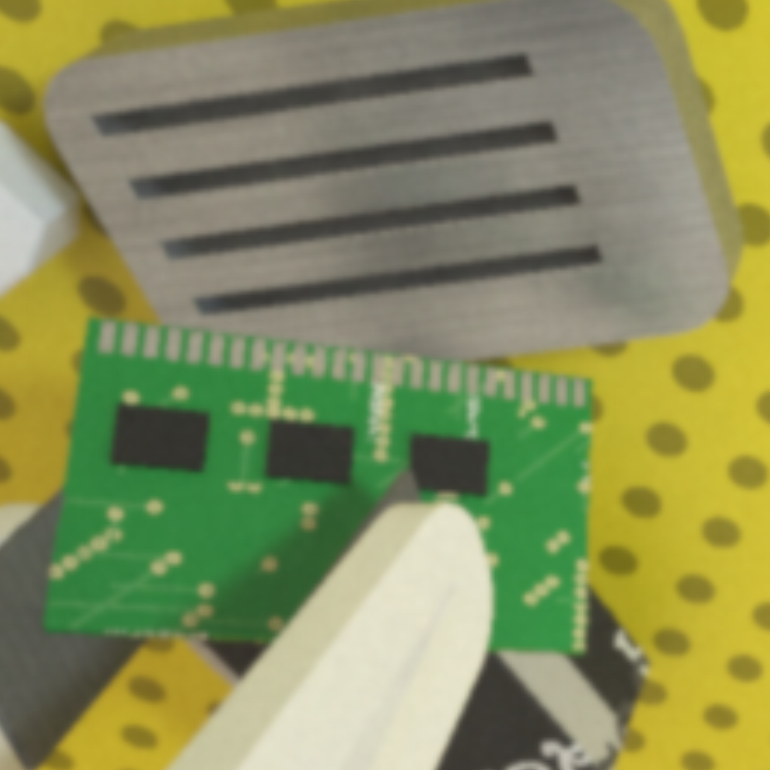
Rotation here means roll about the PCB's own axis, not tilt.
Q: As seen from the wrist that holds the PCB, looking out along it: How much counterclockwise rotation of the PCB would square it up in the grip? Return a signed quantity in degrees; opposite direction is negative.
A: 26
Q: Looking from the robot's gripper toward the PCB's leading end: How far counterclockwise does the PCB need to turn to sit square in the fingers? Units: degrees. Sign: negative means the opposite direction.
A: 26
